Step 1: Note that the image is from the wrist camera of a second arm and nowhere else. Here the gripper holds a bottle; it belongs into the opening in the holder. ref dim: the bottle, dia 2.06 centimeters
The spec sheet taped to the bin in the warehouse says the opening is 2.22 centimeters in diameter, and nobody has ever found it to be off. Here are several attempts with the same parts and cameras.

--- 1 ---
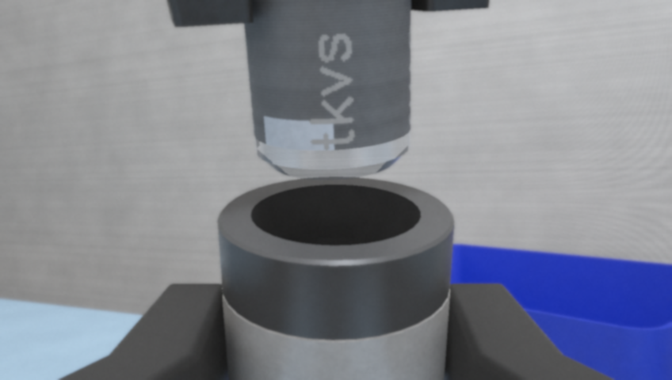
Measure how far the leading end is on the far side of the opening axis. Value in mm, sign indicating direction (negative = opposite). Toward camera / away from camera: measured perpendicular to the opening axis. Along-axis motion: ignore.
4.4
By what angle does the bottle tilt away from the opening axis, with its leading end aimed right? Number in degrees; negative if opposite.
2
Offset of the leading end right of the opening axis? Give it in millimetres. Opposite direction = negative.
-0.3
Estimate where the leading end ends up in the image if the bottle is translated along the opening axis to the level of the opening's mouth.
(333, 199)
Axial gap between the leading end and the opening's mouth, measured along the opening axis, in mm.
5.6 mm

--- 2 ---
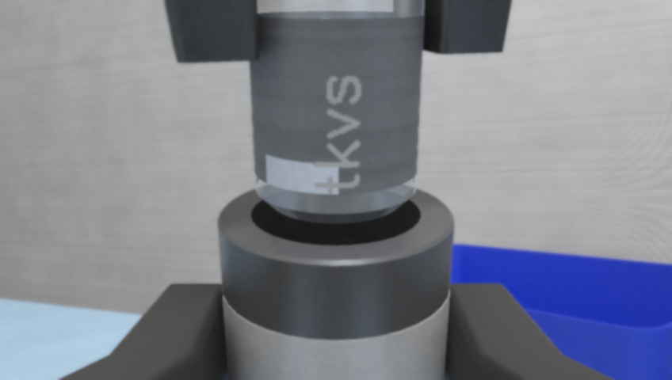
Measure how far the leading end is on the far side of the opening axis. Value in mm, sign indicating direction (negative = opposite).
0.0
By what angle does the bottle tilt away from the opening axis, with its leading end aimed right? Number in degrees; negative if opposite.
0
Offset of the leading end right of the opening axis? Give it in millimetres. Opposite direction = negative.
0.0
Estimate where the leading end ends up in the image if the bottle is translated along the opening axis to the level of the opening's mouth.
(335, 210)
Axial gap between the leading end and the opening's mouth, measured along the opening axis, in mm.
1.6 mm

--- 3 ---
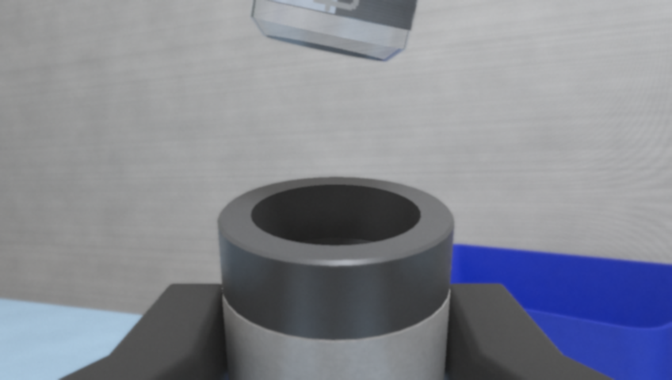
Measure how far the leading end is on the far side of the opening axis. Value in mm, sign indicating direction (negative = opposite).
6.5
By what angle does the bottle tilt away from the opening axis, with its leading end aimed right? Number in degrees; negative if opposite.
-12
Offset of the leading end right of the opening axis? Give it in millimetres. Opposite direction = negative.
-1.3
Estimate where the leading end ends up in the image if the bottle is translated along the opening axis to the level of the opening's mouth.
(326, 194)
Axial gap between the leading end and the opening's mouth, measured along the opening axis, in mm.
20.3 mm

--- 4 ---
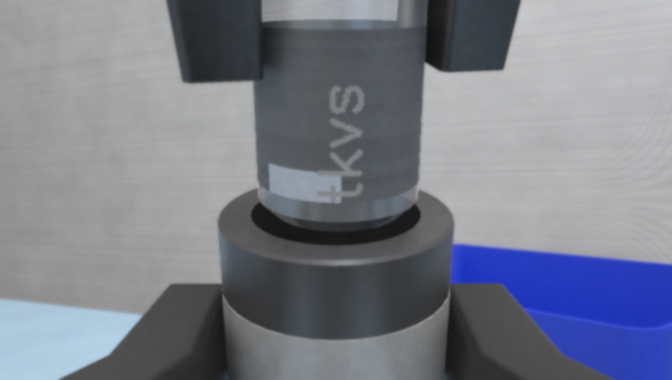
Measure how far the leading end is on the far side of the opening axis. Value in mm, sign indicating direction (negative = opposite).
0.1
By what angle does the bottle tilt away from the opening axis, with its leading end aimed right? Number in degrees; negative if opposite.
0
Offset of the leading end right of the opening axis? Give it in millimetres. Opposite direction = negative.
0.3
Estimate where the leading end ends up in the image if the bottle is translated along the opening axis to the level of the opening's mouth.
(338, 210)
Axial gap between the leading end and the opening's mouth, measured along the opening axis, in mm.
0.5 mm

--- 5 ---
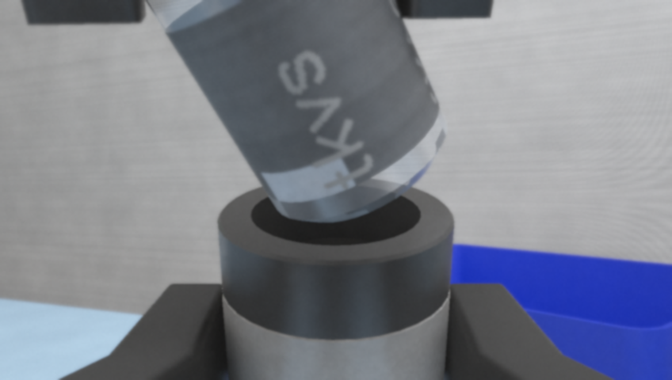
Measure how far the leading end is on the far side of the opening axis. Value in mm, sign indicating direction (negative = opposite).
-10.0
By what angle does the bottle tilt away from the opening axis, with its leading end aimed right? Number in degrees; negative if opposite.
26
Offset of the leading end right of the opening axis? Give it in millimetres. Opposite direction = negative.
3.5
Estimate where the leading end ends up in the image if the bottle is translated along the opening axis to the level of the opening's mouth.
(364, 242)
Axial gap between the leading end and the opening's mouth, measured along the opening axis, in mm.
8.3 mm

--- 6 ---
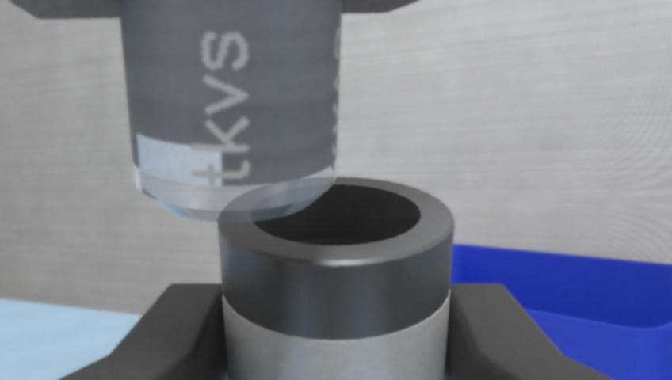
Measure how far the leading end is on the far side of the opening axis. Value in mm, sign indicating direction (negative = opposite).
-12.2
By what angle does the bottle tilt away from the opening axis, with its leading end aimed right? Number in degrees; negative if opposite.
-2
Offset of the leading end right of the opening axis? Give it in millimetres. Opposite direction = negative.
-11.3
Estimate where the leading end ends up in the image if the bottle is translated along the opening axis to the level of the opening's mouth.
(242, 253)
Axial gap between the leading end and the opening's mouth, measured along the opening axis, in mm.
7.2 mm

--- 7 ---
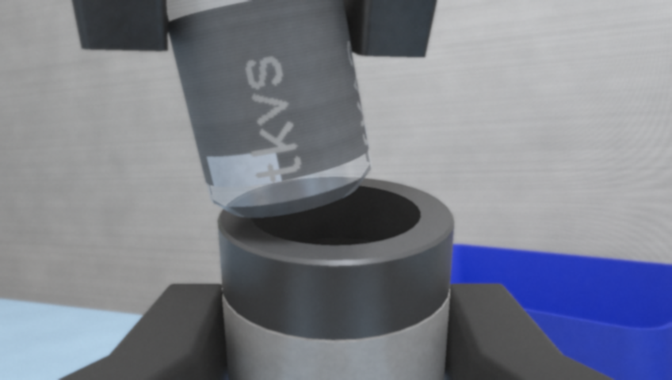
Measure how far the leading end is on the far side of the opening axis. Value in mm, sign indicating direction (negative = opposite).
-1.6
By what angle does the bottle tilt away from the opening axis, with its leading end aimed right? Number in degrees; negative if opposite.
10
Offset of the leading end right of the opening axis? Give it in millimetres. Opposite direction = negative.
-5.3
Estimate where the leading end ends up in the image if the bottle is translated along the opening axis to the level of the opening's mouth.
(295, 215)
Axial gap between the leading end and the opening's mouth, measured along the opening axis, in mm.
2.8 mm

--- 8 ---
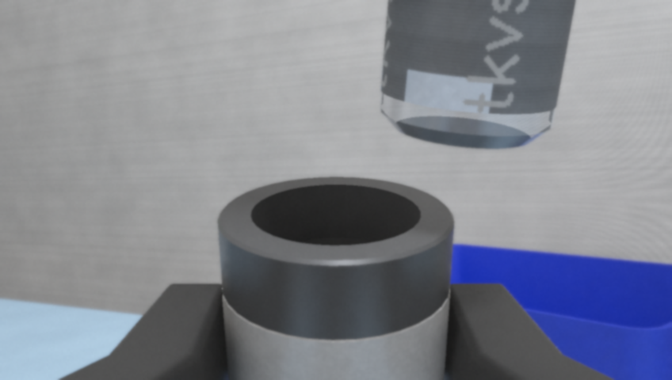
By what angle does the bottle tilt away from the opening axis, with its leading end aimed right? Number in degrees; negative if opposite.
-3
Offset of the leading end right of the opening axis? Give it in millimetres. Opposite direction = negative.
15.5
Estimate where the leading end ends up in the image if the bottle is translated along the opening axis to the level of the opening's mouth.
(455, 214)
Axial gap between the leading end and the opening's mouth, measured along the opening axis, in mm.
11.1 mm
